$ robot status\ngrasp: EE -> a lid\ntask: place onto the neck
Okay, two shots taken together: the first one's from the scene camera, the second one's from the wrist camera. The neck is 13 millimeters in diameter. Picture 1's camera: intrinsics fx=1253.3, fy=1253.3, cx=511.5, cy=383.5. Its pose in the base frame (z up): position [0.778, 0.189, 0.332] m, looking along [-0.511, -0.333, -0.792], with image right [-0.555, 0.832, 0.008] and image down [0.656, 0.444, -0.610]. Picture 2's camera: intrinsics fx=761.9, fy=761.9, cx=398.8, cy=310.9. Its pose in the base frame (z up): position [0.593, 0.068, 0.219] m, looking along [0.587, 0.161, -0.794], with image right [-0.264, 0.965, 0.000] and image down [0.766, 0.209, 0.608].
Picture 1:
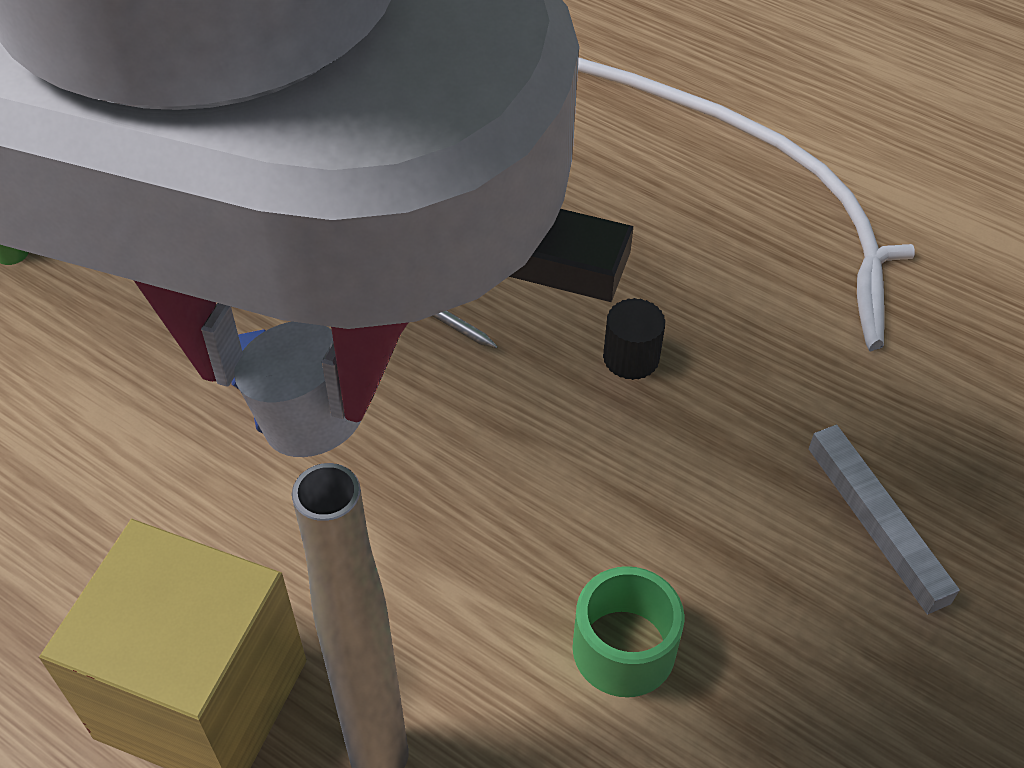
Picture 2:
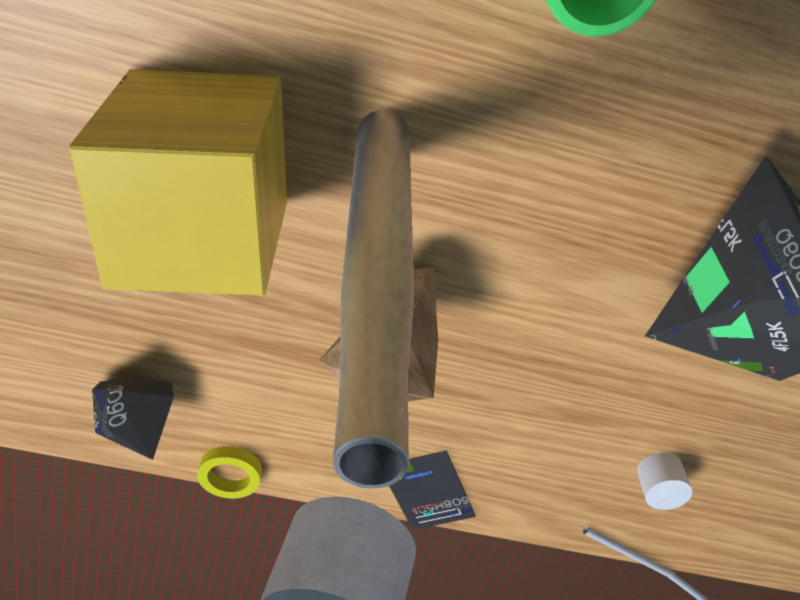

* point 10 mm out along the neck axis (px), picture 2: [368, 513]

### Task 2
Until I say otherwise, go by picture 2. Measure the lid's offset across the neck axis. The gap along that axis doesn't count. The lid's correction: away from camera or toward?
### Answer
Away from the camera.

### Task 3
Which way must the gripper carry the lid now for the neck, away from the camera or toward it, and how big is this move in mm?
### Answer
Away from the camera, 4 mm.
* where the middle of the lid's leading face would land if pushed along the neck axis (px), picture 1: [325, 471]
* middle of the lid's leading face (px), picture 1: [314, 416]
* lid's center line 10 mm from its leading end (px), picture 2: [335, 597]
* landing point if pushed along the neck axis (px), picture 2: [359, 448]
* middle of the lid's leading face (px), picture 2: [354, 537]
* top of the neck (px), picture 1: [325, 490]
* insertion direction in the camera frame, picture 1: [-0.01, 0.61, 0.79]
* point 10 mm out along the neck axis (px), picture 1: [319, 460]
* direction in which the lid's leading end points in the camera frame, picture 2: [0.21, -0.59, 0.78]
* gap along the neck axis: 18 mm

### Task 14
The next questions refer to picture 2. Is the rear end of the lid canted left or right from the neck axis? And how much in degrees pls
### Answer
left, 12°

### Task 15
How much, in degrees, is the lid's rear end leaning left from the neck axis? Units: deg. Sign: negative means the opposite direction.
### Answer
12
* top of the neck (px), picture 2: [370, 464]

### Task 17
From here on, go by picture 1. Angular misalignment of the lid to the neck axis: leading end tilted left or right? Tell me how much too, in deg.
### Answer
right, 10°

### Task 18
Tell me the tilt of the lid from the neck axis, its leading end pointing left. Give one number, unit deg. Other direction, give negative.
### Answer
-10
